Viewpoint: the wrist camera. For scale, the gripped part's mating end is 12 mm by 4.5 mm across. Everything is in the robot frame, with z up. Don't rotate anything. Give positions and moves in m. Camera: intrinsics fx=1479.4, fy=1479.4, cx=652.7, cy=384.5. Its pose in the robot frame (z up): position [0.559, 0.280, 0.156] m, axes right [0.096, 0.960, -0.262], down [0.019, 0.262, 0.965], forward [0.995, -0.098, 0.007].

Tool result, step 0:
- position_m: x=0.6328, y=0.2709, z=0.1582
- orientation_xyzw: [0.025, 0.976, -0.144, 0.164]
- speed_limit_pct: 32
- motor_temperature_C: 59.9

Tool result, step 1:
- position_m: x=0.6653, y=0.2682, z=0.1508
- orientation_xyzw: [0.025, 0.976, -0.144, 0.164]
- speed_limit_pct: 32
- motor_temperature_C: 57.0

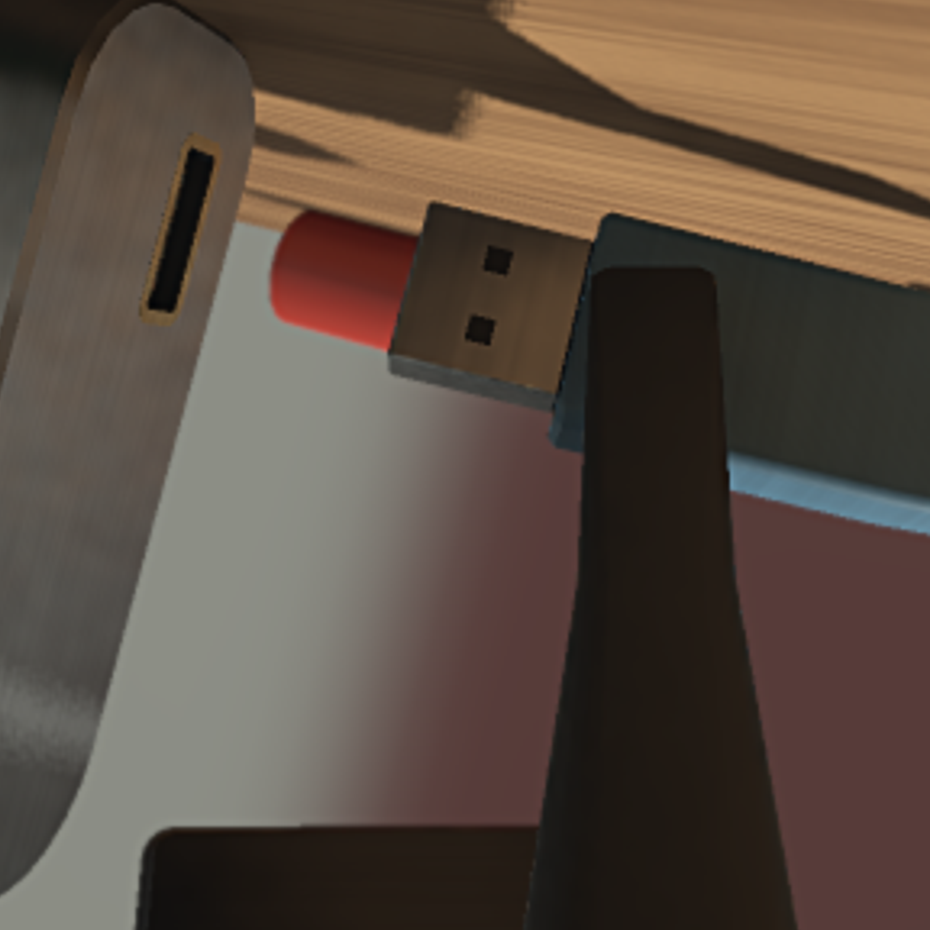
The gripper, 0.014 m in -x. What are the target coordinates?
x=0.6513, y=0.2682, z=0.1508
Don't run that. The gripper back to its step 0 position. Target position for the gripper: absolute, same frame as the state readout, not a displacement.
x=0.6328, y=0.2709, z=0.1582
